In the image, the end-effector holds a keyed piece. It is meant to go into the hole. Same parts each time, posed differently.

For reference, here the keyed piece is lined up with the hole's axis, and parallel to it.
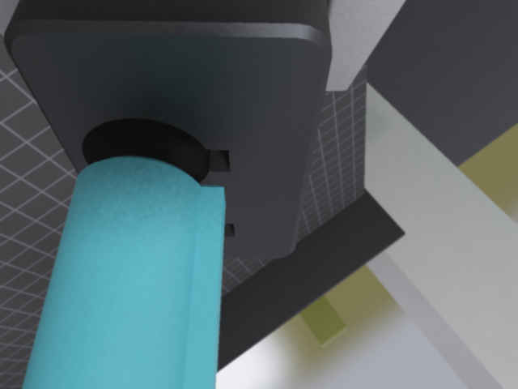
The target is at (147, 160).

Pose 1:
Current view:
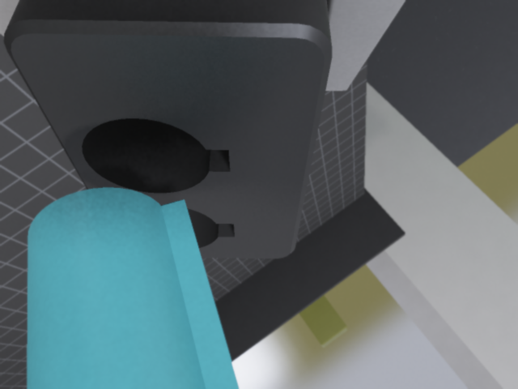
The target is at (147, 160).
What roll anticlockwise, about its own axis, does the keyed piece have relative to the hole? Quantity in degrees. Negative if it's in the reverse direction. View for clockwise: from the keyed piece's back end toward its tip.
2
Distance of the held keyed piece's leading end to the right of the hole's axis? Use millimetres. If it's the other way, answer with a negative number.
-5.4
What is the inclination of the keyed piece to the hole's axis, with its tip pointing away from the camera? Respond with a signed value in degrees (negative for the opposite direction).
15
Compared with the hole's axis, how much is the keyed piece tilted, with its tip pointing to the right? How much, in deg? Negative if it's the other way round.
-15
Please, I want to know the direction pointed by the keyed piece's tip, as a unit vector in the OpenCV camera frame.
[-0.31, -0.72, 0.62]

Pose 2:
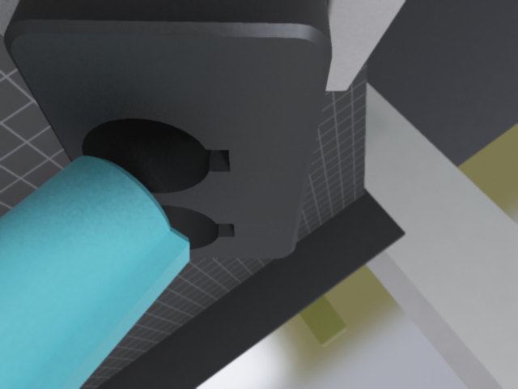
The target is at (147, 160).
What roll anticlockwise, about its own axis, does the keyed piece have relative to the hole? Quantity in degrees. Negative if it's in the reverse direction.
-5
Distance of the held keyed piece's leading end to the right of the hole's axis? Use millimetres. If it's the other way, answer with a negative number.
-2.2
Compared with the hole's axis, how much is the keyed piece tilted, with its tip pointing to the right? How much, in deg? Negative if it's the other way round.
33
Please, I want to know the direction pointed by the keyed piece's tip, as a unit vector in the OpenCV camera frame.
[0.53, -0.63, 0.56]

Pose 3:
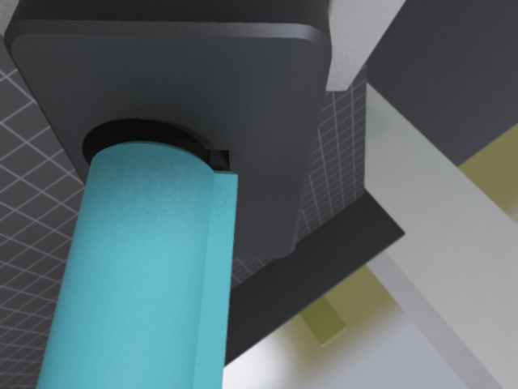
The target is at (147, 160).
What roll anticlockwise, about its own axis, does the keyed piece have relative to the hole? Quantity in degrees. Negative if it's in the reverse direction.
-2
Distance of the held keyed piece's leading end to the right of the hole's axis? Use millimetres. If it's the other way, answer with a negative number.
1.8
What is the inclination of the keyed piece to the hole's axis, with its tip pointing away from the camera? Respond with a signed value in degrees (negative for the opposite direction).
-6
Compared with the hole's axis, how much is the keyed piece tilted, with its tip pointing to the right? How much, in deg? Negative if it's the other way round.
1
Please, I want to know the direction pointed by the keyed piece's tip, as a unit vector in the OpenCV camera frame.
[0.05, -0.89, 0.44]

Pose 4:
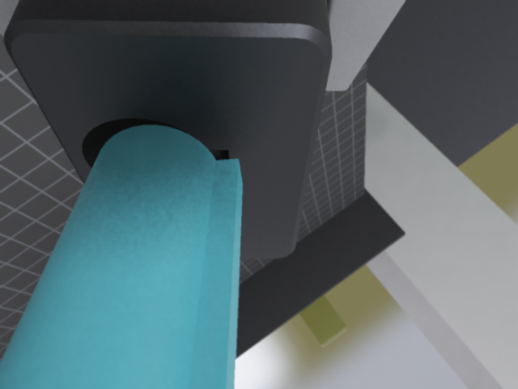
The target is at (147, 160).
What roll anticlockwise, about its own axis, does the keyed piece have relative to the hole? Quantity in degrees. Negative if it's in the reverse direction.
7
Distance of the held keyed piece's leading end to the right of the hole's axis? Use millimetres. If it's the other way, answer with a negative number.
2.6
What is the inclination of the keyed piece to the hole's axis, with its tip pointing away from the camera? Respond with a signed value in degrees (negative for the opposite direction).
18
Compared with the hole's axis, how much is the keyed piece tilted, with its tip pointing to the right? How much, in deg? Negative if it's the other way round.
5
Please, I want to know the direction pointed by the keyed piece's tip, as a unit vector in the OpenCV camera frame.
[0.00, -0.64, 0.77]

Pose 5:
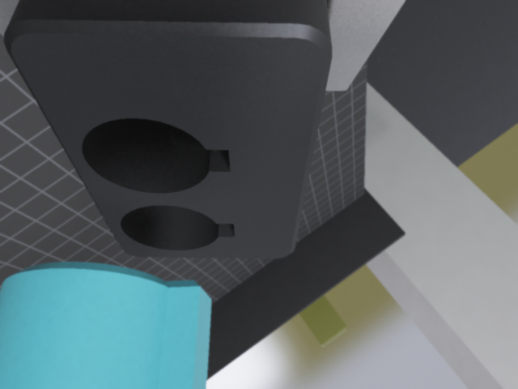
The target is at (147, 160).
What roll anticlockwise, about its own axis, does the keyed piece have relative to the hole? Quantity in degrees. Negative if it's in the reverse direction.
9
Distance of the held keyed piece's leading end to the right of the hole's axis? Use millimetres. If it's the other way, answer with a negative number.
-3.7
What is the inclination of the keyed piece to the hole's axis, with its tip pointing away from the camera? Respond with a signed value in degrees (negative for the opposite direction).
-3
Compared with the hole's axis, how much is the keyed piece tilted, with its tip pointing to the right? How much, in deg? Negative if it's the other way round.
-1
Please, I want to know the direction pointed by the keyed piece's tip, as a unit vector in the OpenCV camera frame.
[0.01, -0.87, 0.48]
